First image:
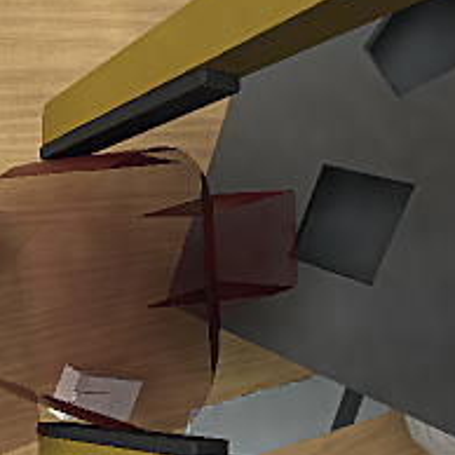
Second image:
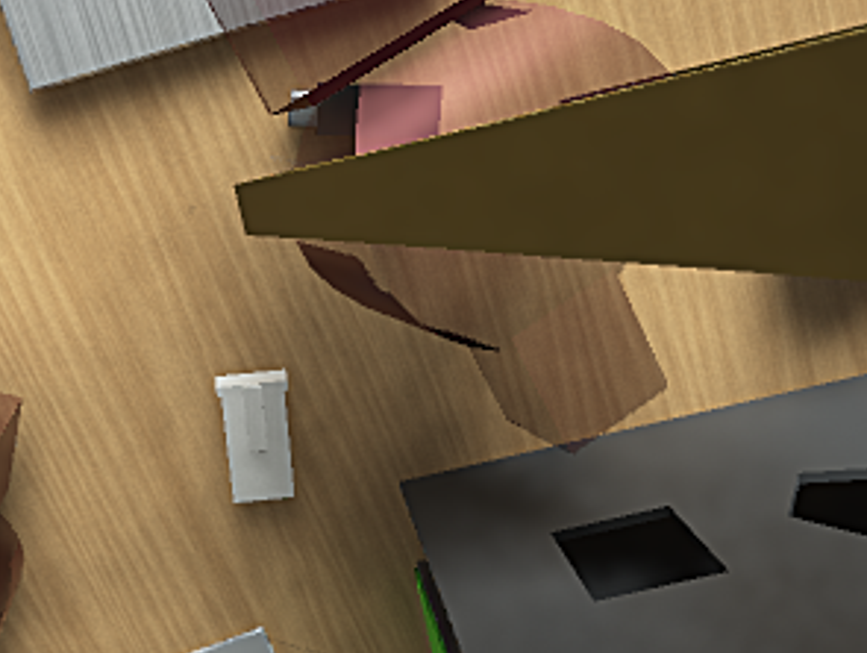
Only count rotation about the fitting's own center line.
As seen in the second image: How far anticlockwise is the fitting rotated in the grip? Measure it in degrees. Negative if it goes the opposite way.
-10
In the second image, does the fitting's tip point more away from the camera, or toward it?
away
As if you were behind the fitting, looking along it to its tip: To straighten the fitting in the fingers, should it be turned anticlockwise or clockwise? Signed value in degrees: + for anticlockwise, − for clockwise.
10
